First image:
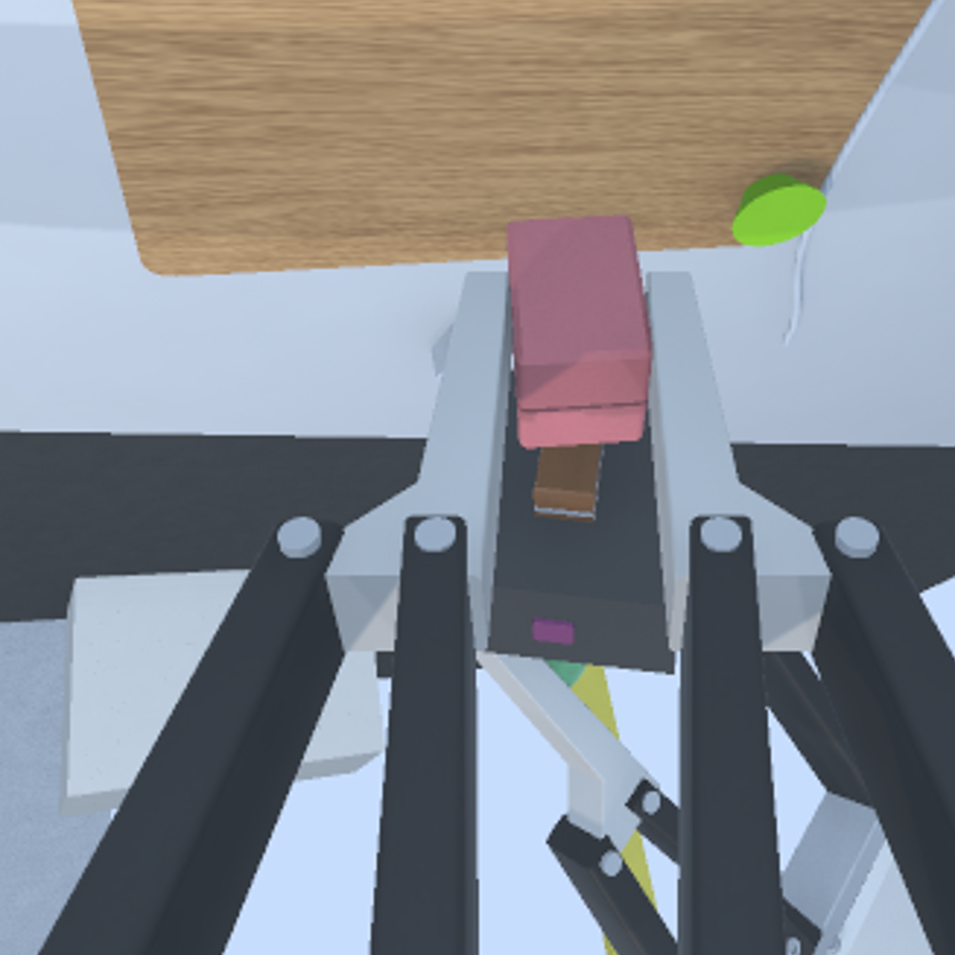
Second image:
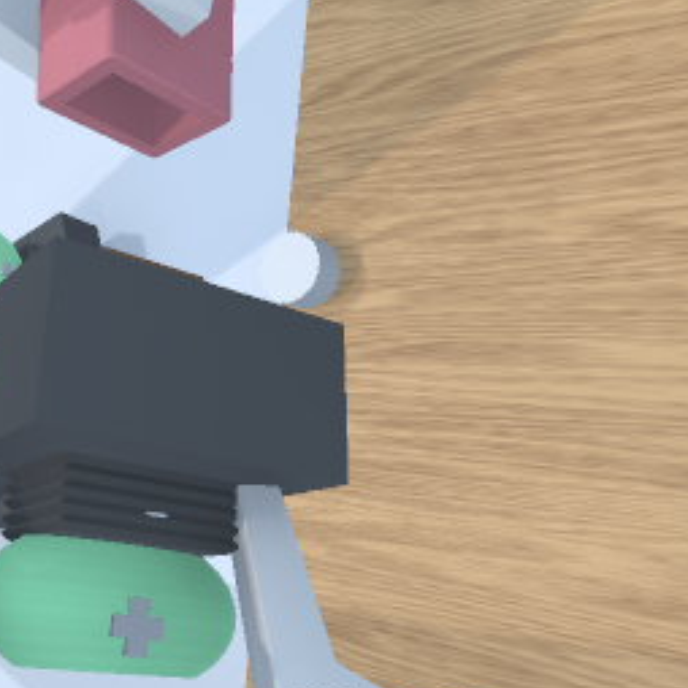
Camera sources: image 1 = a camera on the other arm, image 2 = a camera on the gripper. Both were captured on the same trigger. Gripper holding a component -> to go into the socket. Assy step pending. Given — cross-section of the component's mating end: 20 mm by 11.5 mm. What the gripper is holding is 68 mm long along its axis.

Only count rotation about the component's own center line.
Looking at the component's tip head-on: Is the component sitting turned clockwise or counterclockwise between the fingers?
counterclockwise
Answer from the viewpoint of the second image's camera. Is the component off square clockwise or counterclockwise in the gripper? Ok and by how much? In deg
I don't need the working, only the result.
clockwise, 29 degrees
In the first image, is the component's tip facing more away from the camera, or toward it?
toward
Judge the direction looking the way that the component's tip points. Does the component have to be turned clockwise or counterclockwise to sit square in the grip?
counterclockwise
